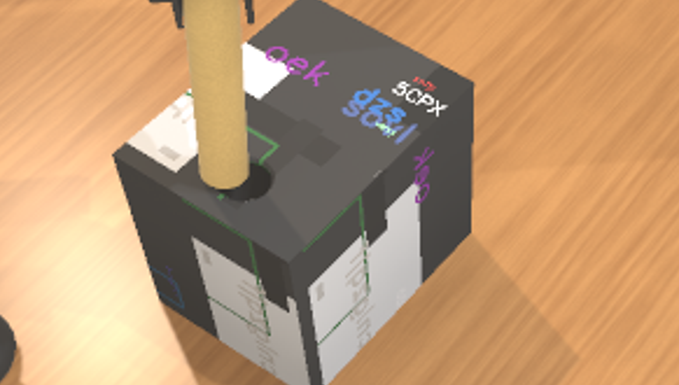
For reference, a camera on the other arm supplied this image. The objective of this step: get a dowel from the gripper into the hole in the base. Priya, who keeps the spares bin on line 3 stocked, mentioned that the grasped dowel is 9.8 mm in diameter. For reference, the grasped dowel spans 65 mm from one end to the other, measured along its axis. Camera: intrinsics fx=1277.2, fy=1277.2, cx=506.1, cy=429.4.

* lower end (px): (224, 170)
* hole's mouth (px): (245, 178)
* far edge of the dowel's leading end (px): (220, 153)
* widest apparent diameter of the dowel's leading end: 49 px
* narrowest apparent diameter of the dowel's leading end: 36 px
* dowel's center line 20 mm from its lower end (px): (218, 97)
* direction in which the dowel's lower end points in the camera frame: [-0.13, 0.53, 0.84]
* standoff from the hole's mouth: 1.6 mm
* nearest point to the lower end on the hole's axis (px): (244, 173)
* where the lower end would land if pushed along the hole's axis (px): (225, 176)
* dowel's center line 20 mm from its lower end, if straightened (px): (208, 97)
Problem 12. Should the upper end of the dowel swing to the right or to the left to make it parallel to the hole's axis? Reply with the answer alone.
left
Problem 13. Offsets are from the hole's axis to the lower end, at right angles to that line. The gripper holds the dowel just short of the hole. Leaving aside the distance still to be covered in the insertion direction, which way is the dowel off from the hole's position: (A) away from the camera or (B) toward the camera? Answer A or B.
A
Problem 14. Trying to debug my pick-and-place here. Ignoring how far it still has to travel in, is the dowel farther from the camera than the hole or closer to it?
Farther
